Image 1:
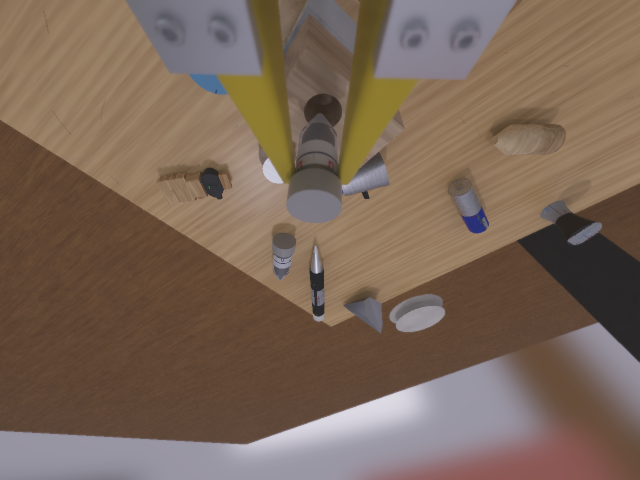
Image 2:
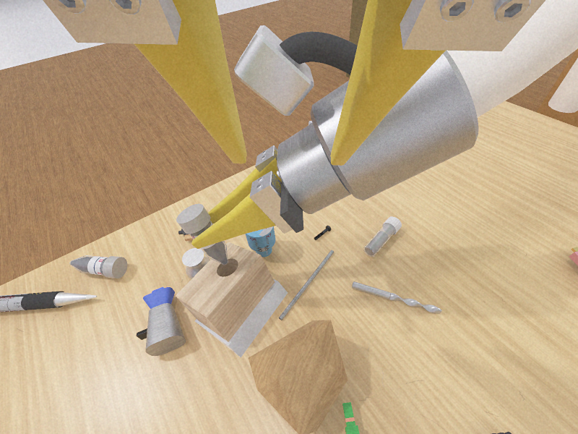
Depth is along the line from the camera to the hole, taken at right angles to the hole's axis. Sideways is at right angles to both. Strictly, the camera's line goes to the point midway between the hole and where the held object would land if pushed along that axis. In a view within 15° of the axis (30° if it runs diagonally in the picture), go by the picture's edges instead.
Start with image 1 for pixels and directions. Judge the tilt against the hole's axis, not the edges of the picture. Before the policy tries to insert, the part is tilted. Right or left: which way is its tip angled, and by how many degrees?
Right, 2 degrees
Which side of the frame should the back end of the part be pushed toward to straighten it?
Right
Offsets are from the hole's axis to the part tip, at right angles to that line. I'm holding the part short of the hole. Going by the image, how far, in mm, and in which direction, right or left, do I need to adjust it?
1.8 mm, right
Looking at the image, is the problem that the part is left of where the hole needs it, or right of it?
It's left of it.
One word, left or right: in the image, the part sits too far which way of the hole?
left
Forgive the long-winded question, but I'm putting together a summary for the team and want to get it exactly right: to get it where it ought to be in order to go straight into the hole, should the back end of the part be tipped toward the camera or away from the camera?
Toward
